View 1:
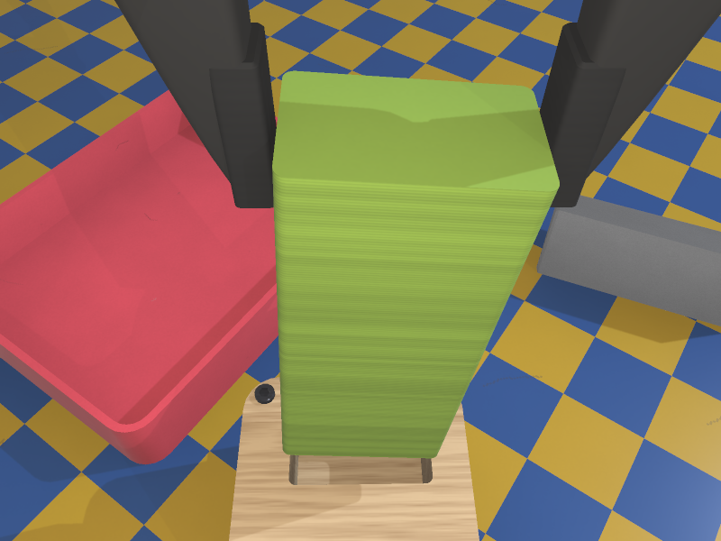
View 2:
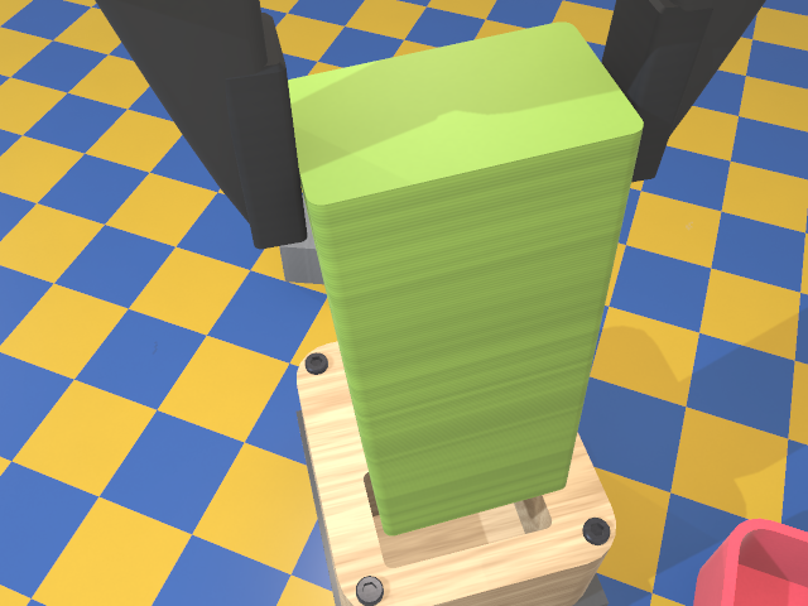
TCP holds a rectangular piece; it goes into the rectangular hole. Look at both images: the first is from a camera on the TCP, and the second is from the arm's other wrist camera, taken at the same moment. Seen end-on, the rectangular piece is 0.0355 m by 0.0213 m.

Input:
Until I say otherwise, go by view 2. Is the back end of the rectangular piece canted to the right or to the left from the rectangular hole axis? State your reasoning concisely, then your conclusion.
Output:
Bottom at (461, 461)
50 mm back along its center line: (457, 304)
If it were straight, that would be at (484, 302)
The difference has a component of 26.7 px to the left
At about 7.0 px/mm, that's 26.7 / 7.0 = 3.8 mm
Its back end leans asin(3.8 / 50) = 4° that way, so its bottom points to the right
Answer: Left
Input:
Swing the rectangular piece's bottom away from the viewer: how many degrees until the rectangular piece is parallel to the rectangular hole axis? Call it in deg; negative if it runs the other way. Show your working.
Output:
Bottom at (461, 461)
50 mm back along its center line: (457, 304)
If it were straight, that would be at (484, 302)
The difference has a component of 4.8 px toward the viewer
At about 5.47 px/mm, that's 4.8 / 5.47 = 0.9 mm
Its back end leans asin(0.9 / 50) = 1° that way, so its bottom points away from the viewer
Answer: -1
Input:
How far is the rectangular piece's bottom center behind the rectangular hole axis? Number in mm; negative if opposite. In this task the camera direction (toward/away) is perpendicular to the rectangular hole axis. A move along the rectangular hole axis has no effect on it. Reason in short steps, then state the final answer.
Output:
View 2: bottom at (461, 461), rectangular hole at (456, 499)
View 1: bottom at (360, 413), rectangular hole at (360, 443)
Let g be the gap along the axis, d the offset away from view 2's camera, and s the offset to the right in view 2
s ≈ 0.0 mm
In view 2 it looks 7.1 mm out along the axis: 0.41 g + 0.91 d = 7.1
In view 1 it looks 6.8 mm out along the axis: 0.4 g - 0.84 d + 0.37 s = 6.8
Solving: g = 17.2 mm, d = 0.1 mm
Answer: 0.1
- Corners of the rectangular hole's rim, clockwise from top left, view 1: (292, 405), (426, 404), (433, 483), (288, 485)
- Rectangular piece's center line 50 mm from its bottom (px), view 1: (384, 287)
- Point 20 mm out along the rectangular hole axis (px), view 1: (360, 407)
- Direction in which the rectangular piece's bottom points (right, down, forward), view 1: [-0.08, 0.61, 0.79]
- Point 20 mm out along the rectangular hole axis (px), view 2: (462, 455)
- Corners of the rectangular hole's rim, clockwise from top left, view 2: (361, 473), (518, 435), (554, 526), (385, 570)
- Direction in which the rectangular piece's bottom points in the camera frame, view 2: [0.07, 0.62, 0.78]
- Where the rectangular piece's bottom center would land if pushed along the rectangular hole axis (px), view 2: (456, 499)
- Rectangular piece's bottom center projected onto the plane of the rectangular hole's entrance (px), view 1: (360, 443)
